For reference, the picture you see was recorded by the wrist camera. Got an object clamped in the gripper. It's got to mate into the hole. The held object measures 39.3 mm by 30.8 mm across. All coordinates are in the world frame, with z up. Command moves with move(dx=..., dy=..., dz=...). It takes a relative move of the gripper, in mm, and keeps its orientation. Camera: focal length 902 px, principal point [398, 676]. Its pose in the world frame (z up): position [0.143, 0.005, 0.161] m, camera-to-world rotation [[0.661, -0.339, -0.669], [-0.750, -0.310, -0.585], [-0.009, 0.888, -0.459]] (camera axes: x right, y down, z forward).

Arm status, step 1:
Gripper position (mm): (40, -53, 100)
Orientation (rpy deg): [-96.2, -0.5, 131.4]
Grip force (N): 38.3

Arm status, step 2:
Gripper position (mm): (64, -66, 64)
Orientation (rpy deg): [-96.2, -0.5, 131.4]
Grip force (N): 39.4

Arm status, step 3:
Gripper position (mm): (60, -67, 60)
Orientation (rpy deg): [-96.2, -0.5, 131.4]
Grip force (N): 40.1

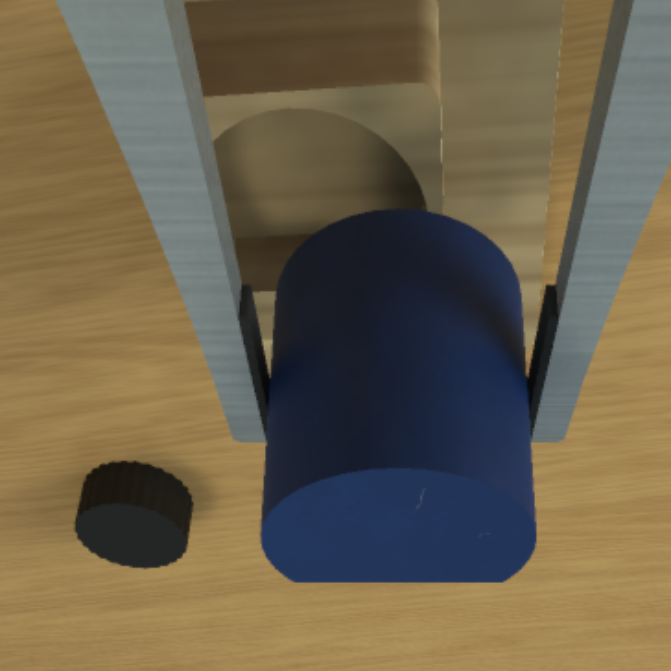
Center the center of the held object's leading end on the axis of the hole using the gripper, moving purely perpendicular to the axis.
move(dx=-7, dy=14, dz=0)
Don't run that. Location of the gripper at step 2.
(64, -66, 64)
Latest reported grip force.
40.1 N
